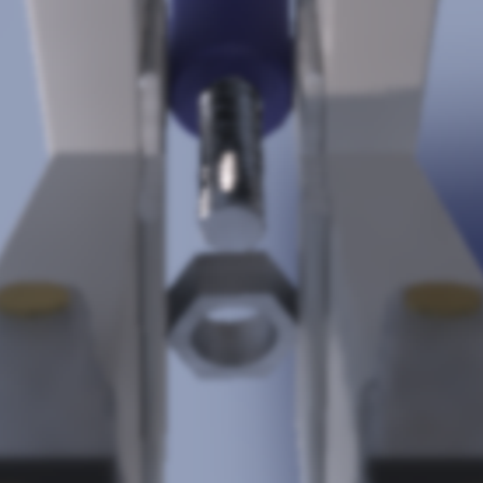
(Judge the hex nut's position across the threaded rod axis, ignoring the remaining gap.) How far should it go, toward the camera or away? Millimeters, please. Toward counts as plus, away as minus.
-3 mm
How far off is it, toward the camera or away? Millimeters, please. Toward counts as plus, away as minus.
+3 mm
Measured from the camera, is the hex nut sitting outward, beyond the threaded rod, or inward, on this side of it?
Inward
